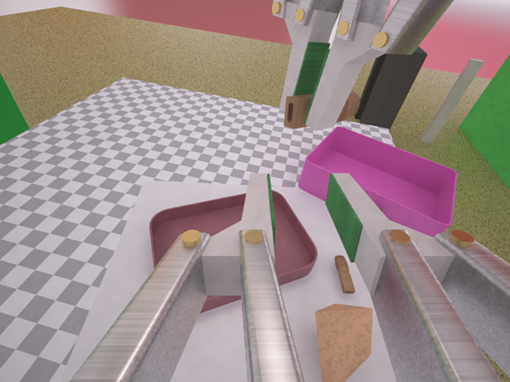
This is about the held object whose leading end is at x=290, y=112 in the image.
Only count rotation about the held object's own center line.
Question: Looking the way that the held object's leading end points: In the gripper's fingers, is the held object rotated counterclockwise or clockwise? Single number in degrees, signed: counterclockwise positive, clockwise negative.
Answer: -14
